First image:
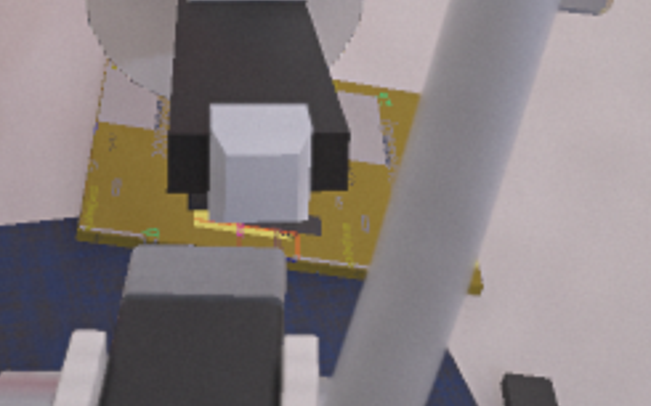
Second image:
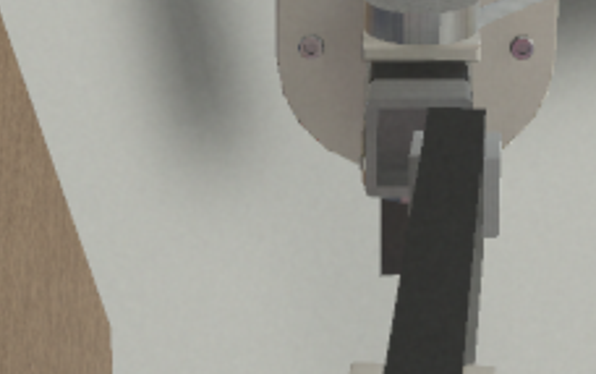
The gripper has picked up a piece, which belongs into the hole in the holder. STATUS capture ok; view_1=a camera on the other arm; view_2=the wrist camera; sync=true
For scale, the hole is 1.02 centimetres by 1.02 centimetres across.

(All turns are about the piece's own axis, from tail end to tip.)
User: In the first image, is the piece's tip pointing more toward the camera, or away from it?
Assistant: Toward
